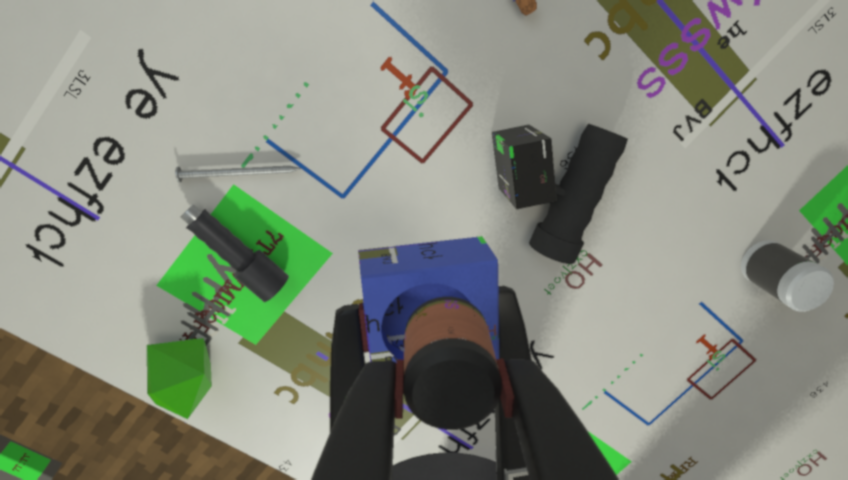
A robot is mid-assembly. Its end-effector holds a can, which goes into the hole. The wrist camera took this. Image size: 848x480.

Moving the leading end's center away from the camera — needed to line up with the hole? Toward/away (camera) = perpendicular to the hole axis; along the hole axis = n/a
Yes
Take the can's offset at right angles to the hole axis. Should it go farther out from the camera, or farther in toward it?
Farther out from the camera, 6.7 mm.
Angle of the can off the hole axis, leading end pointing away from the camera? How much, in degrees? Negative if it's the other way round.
4
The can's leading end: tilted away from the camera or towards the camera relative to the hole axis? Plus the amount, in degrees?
Away, 4°
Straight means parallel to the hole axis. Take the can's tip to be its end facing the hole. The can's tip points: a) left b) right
b
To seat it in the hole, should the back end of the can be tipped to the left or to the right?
right
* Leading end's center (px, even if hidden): (445, 330)
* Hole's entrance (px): (429, 326)
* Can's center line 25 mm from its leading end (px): (452, 384)
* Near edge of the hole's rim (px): (415, 286)
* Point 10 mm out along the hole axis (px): (434, 344)
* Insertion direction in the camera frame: [-0.15, -0.37, 0.92]
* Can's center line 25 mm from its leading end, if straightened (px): (465, 387)
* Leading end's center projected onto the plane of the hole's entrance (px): (436, 303)
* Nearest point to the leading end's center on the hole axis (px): (437, 354)
